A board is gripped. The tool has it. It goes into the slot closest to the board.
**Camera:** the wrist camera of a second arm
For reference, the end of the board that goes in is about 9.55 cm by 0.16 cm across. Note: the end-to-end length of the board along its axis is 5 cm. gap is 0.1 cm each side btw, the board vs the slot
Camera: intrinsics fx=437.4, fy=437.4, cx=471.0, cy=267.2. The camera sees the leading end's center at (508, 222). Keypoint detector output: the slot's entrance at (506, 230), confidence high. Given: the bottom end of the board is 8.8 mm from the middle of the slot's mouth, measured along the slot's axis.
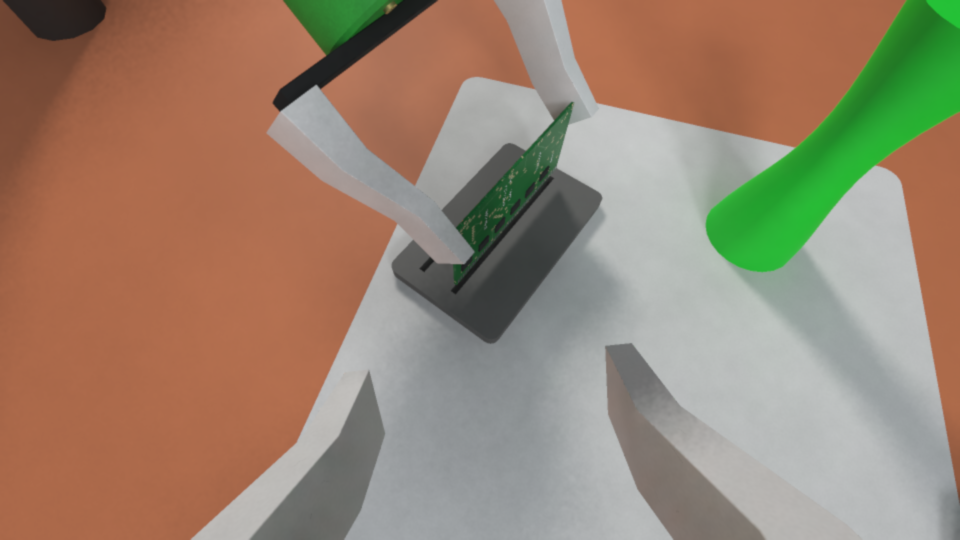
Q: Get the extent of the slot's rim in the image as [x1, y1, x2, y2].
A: [451, 175, 553, 293]
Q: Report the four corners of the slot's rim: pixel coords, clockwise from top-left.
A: (548, 175), (553, 178), (456, 293), (451, 289)
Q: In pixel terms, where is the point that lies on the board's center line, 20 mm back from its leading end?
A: (512, 200)
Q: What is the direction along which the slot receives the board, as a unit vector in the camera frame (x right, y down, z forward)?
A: [-0.01, 0.46, 0.89]
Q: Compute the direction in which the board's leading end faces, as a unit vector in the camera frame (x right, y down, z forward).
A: [-0.01, 0.46, 0.89]
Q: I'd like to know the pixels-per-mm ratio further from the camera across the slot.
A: 1.5
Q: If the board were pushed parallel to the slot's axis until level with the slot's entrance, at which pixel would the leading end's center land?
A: (507, 230)
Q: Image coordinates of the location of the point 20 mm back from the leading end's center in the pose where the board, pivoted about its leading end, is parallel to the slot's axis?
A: (512, 200)
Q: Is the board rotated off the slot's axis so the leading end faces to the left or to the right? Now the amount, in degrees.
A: 0.1° right
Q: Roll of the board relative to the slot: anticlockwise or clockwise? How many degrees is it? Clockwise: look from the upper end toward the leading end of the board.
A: 0.0°
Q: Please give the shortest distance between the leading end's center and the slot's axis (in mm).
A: 0.7
